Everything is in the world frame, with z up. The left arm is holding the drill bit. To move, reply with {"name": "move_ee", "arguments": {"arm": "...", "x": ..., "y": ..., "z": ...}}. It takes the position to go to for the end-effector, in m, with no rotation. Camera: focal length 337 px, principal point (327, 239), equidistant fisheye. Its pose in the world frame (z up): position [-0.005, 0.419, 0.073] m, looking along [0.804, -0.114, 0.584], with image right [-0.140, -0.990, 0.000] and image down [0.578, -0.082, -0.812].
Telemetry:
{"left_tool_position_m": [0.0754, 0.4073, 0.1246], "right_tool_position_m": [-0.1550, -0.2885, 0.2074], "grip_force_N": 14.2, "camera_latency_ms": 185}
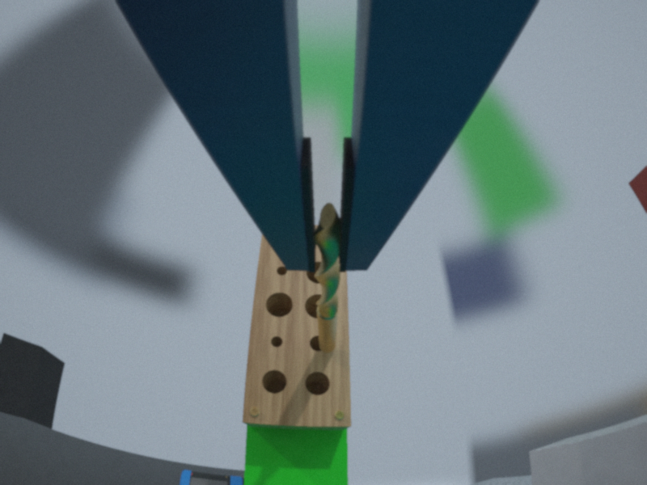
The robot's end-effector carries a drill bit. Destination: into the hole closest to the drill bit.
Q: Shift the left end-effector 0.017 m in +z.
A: {"name": "move_ee", "arguments": {"arm": "left", "x": 0.0754, "y": 0.4073, "z": 0.1416}}
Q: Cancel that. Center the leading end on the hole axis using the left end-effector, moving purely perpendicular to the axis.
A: {"name": "move_ee", "arguments": {"arm": "left", "x": 0.0757, "y": 0.4117, "z": 0.1264}}
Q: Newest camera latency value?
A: 185 ms
